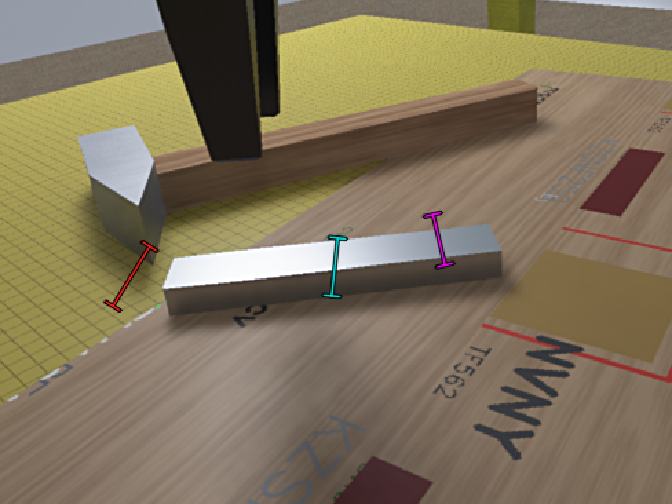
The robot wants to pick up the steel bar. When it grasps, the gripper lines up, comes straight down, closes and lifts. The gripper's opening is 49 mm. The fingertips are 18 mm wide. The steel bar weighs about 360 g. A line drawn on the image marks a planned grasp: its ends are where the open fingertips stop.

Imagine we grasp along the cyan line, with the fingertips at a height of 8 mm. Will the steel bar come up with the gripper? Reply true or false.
true
